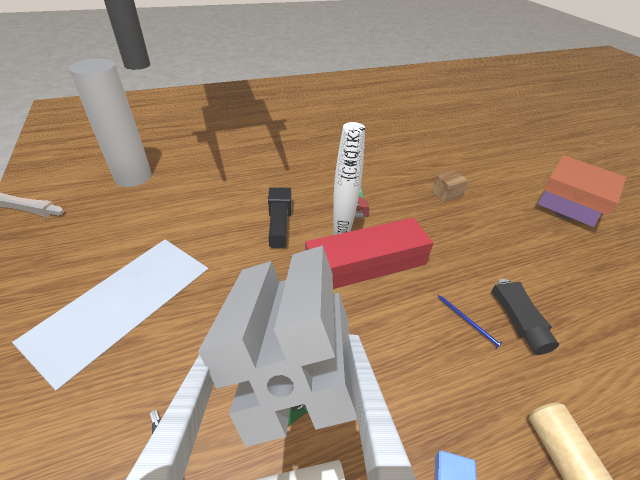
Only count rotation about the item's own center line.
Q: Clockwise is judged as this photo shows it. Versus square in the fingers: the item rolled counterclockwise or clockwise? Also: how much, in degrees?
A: 21 degrees counterclockwise

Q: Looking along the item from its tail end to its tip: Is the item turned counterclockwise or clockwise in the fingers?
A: counterclockwise

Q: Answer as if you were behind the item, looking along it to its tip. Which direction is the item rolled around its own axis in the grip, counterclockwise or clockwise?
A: counterclockwise
